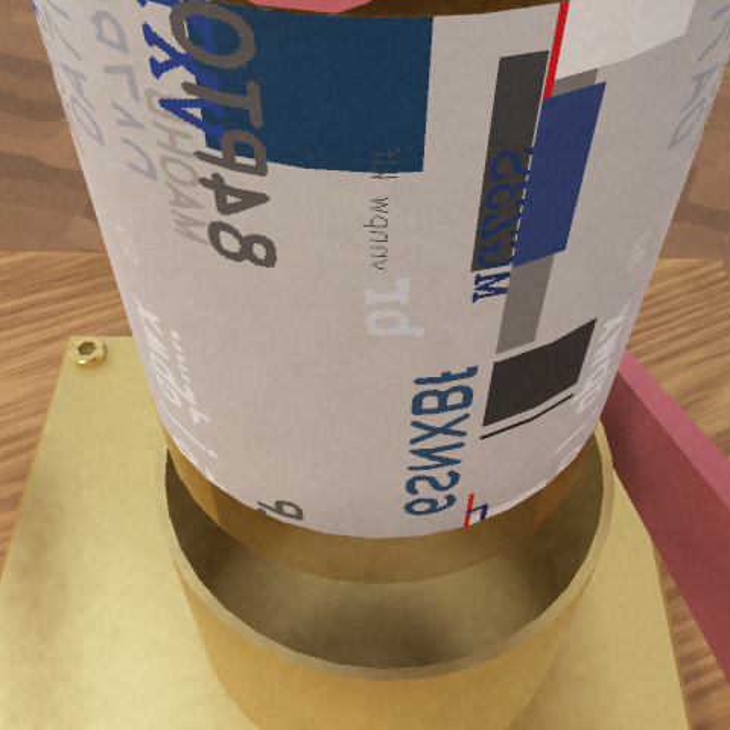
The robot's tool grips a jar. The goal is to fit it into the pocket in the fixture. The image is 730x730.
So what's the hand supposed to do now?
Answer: It's lined up and straight, so slide it straight in.
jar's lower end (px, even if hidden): (375, 395)
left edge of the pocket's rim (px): (168, 446)
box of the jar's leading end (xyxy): [183, 260, 570, 572]
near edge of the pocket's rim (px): (377, 668)
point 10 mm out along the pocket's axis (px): (384, 406)
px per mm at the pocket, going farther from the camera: 6.9
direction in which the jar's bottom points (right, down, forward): [0.02, 0.62, 0.78]
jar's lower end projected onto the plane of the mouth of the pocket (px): (374, 451)
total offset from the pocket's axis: 0.001 m
